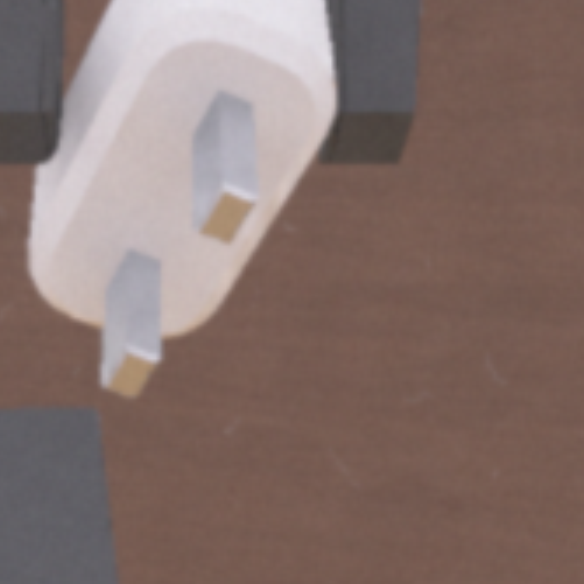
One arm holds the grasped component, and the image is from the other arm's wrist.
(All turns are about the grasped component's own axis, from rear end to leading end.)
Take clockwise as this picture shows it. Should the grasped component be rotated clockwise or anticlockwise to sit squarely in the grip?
Anticlockwise

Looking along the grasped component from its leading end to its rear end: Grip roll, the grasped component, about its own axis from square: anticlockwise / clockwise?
Clockwise

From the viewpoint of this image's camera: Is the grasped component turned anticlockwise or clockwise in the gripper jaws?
Clockwise
